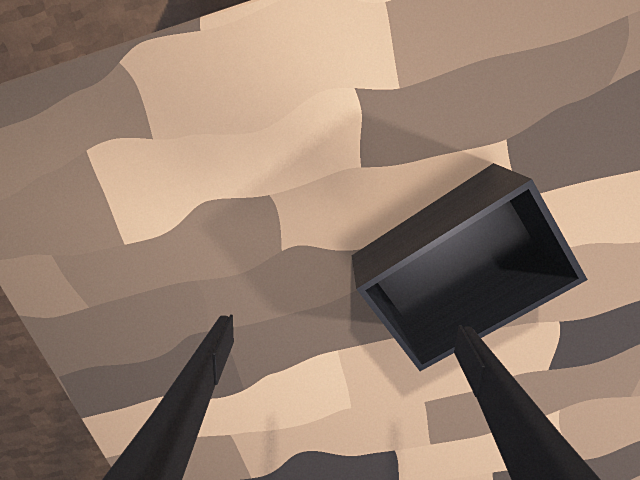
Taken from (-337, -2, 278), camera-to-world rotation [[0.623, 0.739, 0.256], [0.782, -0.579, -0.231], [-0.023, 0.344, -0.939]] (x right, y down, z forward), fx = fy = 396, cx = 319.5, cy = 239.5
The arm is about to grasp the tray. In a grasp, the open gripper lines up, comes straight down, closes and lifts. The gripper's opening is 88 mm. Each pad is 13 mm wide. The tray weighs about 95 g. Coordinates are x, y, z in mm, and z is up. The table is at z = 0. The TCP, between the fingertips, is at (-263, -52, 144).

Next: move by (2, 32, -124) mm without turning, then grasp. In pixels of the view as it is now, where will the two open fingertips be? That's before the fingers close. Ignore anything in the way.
(311, 203) and (442, 209)

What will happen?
A finger hits the tray on the way in.

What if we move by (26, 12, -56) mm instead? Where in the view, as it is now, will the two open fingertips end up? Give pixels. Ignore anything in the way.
(306, 292) and (469, 299)

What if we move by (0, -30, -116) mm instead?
(239, 258) and (367, 264)

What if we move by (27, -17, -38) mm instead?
(262, 341) and (434, 349)

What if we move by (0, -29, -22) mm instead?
(198, 334) and (388, 343)

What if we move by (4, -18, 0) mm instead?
(207, 358) and (422, 368)

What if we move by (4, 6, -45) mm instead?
(267, 279) and (443, 287)

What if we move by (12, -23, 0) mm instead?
(212, 377) and (423, 387)
